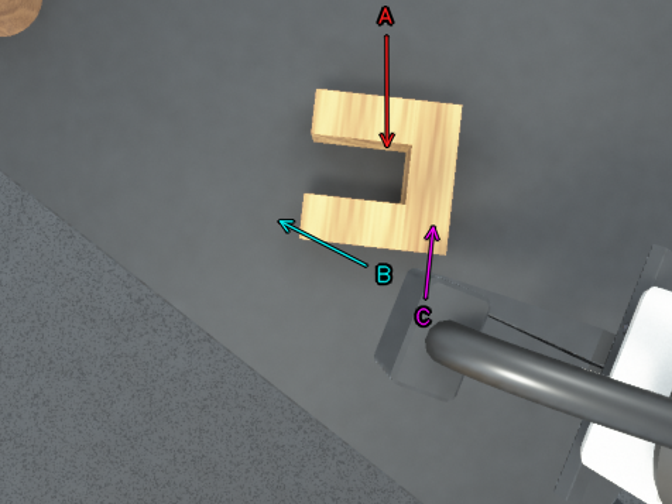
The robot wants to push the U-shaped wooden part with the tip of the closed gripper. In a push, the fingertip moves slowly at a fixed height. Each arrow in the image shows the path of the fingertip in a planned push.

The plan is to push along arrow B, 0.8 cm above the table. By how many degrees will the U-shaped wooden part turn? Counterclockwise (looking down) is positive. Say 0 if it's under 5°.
-11

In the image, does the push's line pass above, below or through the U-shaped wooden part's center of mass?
Below it

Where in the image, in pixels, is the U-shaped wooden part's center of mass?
(387, 175)

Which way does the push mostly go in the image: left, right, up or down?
left
